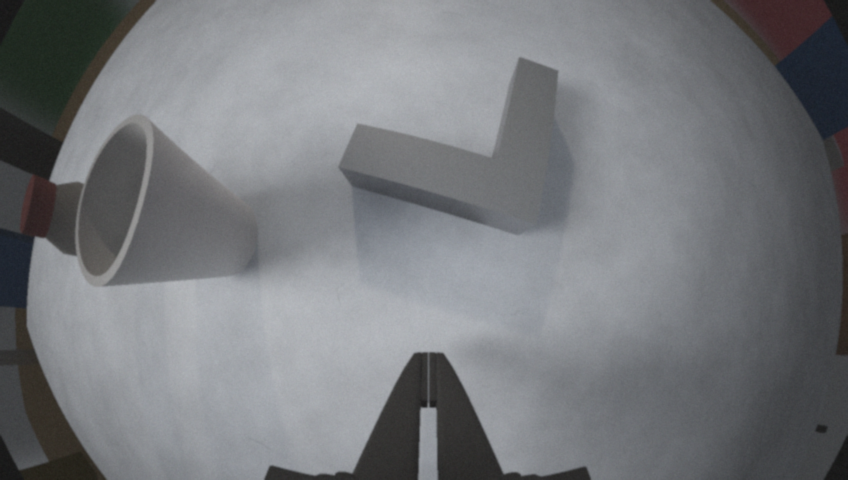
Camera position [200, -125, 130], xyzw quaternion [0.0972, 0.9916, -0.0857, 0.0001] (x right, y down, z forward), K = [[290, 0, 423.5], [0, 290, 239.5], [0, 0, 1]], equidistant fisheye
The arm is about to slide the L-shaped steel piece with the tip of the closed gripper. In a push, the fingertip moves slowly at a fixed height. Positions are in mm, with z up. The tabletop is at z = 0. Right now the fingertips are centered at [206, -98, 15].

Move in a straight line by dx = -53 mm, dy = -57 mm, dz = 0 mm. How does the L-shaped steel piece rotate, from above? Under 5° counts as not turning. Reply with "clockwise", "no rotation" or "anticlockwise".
anticlockwise

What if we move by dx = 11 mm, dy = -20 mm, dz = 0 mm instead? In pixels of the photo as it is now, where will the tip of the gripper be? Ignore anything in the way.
[392, 313]

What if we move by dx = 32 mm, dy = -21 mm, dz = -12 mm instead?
[349, 316]
